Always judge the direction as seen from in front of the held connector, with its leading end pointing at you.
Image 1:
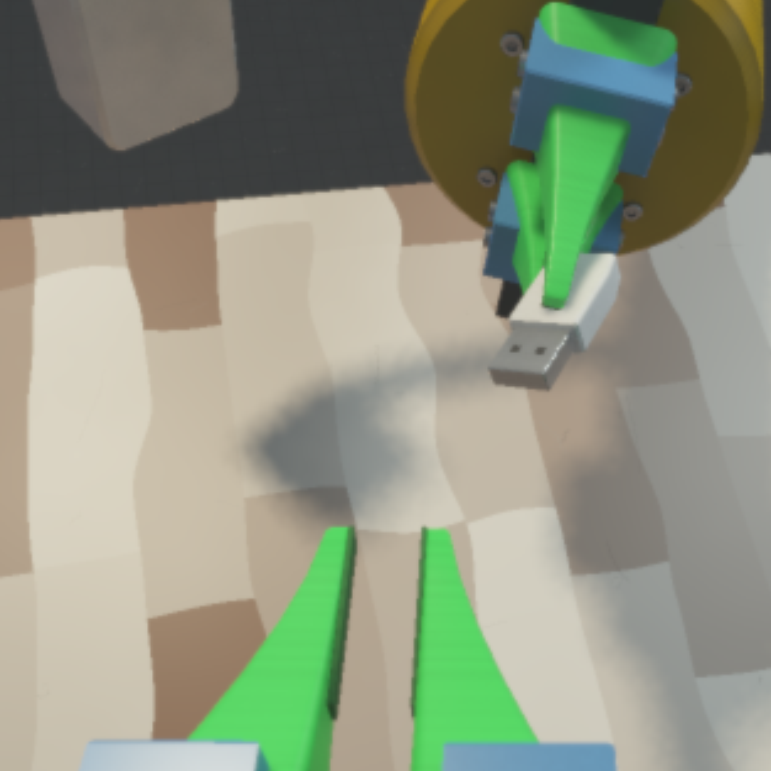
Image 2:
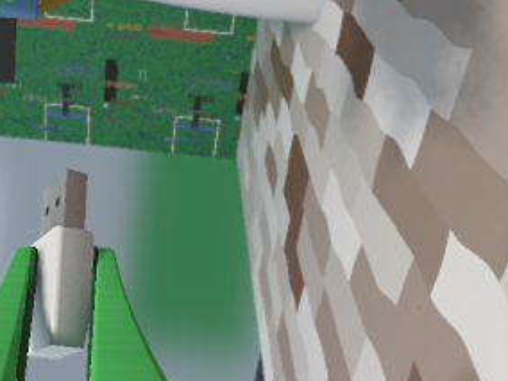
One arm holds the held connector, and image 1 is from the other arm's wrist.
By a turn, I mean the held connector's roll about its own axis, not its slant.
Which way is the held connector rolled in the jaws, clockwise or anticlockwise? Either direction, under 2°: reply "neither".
anticlockwise
